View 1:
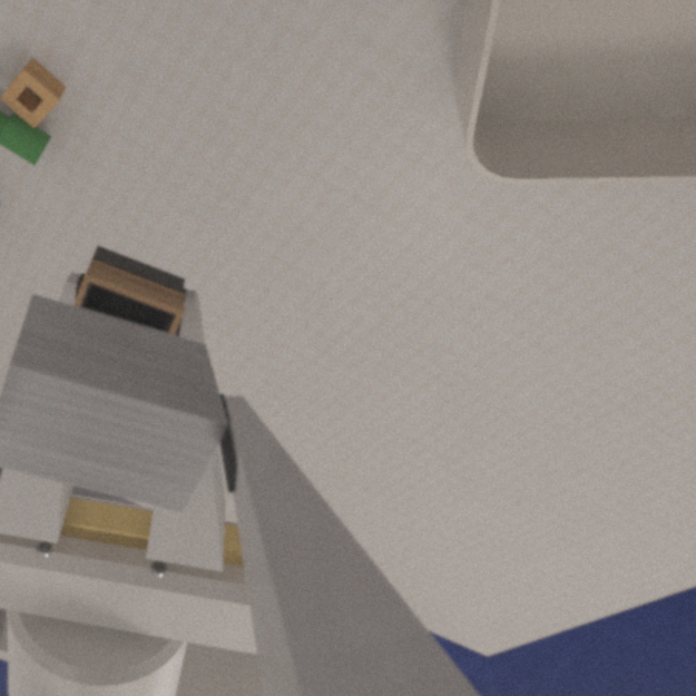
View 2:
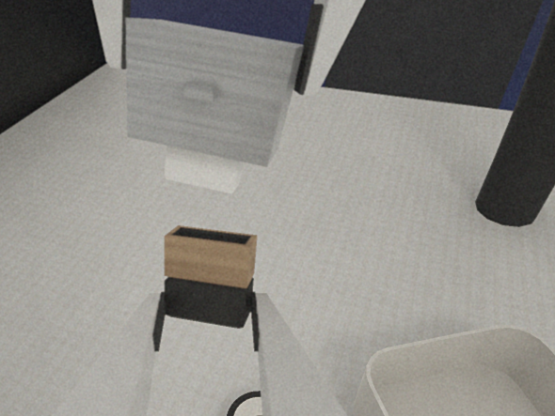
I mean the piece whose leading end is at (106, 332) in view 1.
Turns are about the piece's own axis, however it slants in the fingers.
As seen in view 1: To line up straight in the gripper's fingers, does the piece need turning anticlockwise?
yes
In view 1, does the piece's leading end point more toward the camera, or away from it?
away
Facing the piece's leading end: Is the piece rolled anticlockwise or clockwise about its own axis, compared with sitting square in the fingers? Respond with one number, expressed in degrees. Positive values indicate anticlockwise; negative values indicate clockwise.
19
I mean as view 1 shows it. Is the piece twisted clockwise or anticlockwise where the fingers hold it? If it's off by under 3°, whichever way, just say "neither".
clockwise
